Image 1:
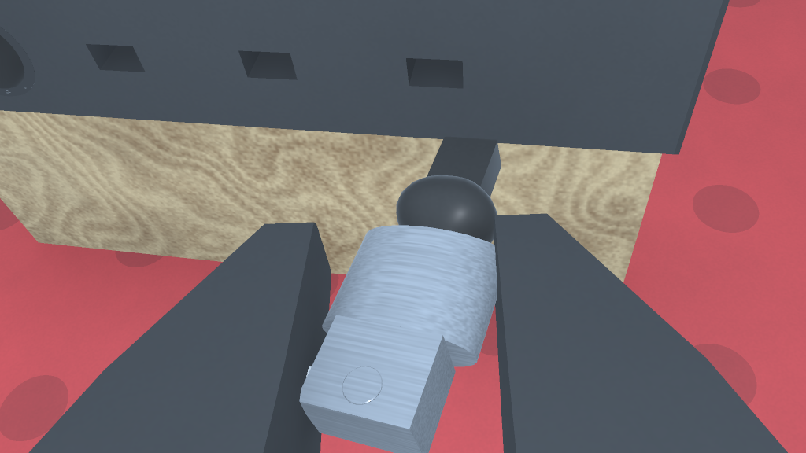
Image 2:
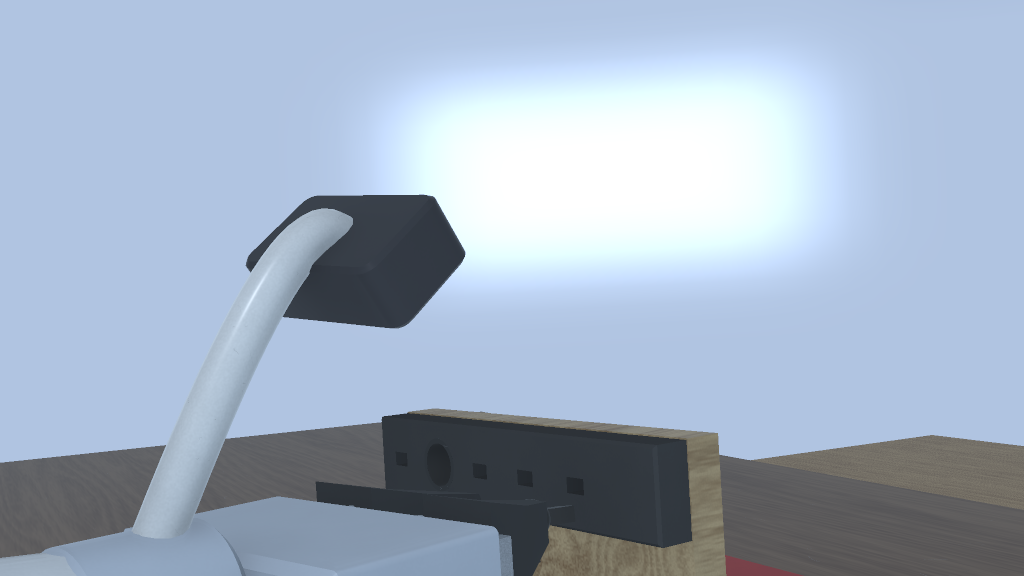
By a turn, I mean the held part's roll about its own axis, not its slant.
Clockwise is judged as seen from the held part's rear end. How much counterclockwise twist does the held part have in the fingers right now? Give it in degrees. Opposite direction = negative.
8
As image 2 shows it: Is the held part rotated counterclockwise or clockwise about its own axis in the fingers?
counterclockwise
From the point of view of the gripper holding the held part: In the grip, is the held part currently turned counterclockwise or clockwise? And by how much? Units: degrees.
counterclockwise, 8 degrees
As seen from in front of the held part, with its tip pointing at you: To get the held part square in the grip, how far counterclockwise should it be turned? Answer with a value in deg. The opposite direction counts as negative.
8
